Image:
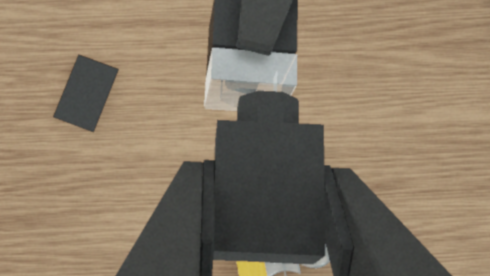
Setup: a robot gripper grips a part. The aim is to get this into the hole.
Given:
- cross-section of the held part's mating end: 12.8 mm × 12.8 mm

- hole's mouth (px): [248, 98]
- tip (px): [267, 101]
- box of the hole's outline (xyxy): [220, 88, 276, 108]
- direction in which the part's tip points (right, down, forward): [0.04, -0.96, 0.29]
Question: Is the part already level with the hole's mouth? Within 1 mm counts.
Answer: no
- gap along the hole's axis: 6.7 mm
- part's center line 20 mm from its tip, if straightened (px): [265, 191]
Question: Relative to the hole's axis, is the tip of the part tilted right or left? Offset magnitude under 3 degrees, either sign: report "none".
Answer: none
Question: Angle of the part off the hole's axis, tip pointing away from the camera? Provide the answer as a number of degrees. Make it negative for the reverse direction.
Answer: 0
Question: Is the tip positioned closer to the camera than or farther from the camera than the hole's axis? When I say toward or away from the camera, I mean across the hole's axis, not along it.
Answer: closer
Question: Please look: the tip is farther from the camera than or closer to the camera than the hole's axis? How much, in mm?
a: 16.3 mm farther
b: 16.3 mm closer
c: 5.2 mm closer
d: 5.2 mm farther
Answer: b
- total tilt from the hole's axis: 1 degree
